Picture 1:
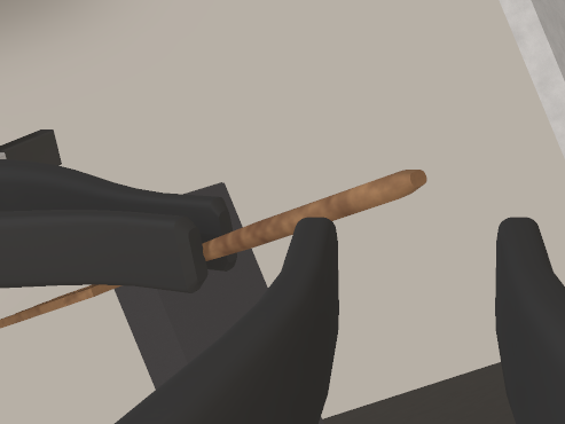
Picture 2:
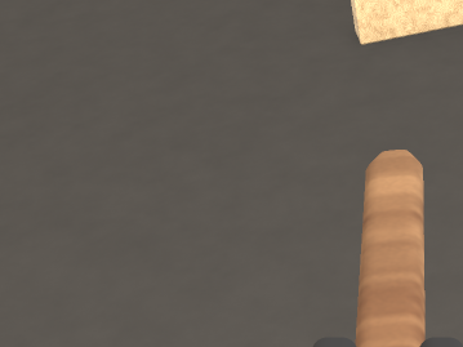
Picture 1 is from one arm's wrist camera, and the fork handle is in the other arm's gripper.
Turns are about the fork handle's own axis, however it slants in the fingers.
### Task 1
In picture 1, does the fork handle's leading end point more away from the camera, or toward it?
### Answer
toward
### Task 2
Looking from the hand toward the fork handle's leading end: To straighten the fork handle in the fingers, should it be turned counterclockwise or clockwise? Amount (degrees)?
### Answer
7° clockwise
